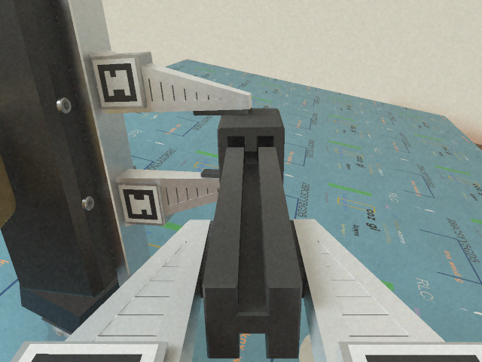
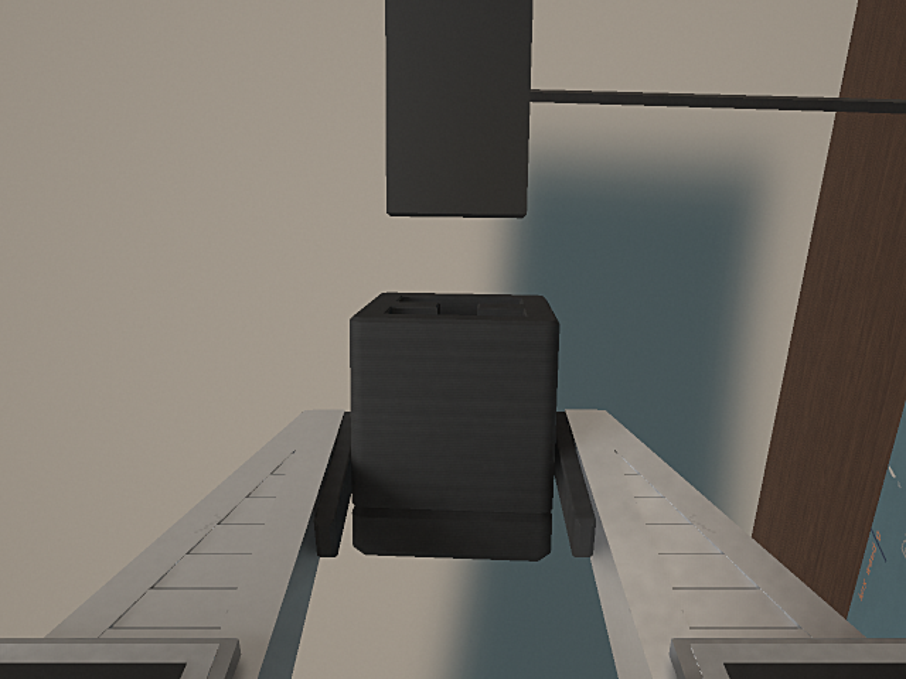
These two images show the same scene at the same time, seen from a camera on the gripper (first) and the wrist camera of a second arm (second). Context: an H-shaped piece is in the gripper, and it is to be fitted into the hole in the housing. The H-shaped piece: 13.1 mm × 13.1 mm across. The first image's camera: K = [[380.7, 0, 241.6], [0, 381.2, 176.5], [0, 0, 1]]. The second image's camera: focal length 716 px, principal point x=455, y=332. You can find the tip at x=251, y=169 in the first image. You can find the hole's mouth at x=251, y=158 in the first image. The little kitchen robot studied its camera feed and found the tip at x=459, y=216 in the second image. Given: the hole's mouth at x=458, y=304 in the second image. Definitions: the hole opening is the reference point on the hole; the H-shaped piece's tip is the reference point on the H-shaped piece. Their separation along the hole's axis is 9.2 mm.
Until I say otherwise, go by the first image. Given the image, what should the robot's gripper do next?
It's lined up and straight, so guide it straight in.
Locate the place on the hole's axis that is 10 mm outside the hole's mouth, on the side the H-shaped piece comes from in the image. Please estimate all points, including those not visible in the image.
x=251, y=170
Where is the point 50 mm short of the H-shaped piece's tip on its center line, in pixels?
x=252, y=289
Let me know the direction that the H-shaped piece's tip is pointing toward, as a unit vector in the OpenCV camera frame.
[0.02, -0.39, 0.92]
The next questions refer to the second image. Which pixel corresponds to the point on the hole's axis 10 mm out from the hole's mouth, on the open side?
x=459, y=208
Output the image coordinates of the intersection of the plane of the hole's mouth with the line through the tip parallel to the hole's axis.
x=458, y=304
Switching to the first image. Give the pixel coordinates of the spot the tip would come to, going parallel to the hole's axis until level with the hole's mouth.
x=251, y=158
